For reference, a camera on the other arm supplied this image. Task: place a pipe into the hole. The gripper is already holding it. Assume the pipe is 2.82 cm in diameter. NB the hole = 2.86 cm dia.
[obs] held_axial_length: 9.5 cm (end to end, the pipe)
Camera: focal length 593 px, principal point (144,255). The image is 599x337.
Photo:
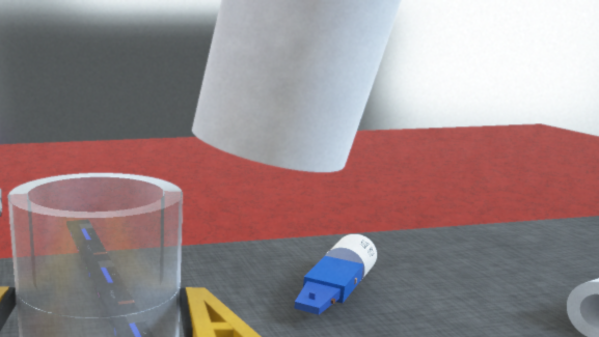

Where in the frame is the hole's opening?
(96,192)
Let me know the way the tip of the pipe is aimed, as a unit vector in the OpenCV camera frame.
[-0.19, 0.89, 0.42]
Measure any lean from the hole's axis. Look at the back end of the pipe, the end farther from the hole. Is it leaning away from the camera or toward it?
Toward it
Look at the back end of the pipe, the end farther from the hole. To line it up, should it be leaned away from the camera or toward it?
Away
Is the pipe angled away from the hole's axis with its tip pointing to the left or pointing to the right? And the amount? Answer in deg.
Left, 11 degrees
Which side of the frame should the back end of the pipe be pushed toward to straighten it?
Left
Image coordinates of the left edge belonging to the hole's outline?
(28,191)
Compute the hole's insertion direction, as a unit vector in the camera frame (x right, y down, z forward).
[0.00, 0.94, 0.35]
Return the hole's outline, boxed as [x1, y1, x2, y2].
[27, 176, 163, 211]
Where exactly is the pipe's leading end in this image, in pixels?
(267,145)
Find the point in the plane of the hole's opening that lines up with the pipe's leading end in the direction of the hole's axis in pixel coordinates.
(262,209)
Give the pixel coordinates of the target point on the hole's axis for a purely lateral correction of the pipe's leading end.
(94,134)
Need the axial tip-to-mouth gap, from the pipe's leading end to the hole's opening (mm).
12.1 mm
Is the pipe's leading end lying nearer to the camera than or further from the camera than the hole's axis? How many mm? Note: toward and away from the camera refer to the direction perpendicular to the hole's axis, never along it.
Nearer, 10.3 mm
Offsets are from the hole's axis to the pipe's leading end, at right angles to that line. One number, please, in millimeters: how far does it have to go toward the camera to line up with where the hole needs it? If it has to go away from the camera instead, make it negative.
-10.3 mm
